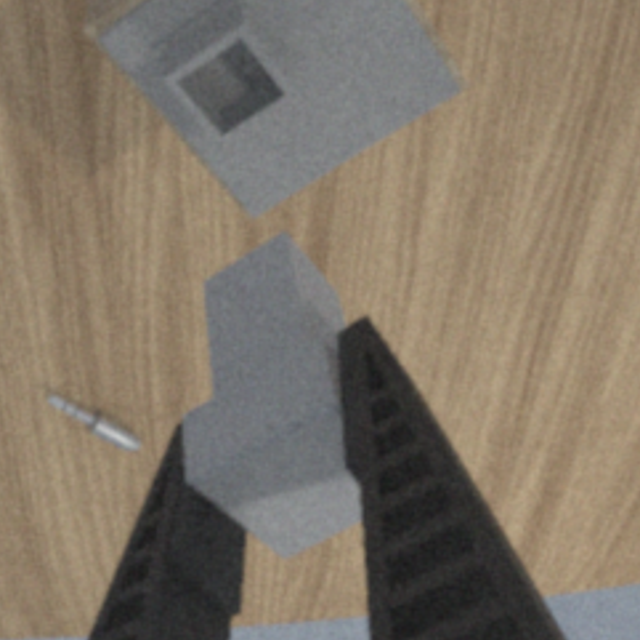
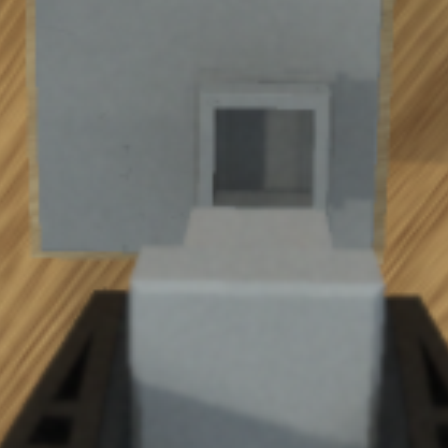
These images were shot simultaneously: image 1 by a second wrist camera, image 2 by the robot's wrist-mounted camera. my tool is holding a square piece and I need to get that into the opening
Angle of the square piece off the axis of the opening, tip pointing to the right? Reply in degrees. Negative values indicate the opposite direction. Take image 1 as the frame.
0

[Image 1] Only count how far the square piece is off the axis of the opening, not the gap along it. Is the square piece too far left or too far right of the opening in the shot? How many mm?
Right, 1.0 mm

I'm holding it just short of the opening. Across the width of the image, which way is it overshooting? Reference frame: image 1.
To the right.
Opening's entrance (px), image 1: [231, 88]
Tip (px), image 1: [271, 287]
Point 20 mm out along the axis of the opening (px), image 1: [237, 123]
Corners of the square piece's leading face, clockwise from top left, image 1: [202, 281], [285, 230], [337, 293], [259, 340]
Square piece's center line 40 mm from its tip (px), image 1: [301, 452]
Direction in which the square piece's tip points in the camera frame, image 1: [-0.12, -0.70, 0.70]
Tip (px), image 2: [257, 273]
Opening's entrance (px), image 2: [264, 158]
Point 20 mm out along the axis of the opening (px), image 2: [264, 178]
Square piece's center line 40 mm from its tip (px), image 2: [255, 377]
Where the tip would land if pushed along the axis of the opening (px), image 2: [259, 156]
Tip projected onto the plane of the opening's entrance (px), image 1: [235, 87]
